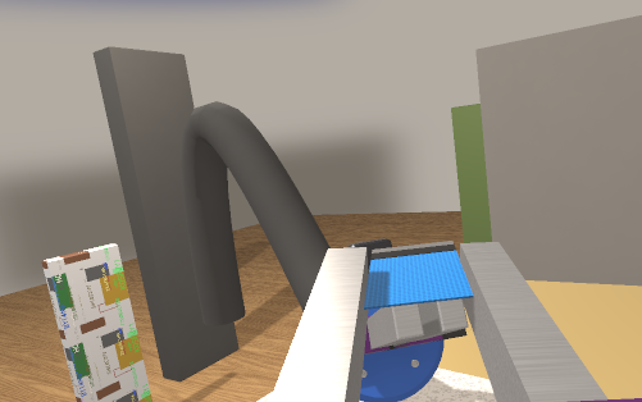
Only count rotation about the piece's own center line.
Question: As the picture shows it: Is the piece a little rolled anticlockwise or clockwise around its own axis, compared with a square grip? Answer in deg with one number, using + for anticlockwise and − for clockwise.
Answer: +4.6
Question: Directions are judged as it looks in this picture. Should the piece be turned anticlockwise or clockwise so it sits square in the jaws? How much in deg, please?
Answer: clockwise, 4.6°
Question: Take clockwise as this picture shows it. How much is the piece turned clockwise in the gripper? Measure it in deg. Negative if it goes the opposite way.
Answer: -4.6
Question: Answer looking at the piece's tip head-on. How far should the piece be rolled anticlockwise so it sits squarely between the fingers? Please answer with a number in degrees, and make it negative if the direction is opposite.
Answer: +4.6
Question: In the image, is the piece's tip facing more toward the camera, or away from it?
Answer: away
